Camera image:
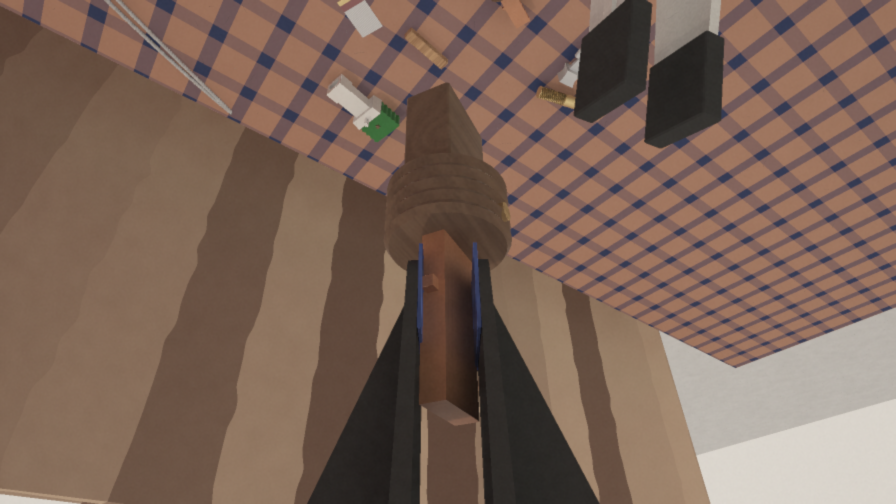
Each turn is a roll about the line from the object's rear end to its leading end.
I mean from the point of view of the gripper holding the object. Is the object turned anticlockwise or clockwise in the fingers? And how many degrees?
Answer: anticlockwise, 25°
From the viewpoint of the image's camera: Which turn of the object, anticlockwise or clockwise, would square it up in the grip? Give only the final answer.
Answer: clockwise
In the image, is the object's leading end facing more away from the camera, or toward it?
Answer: away
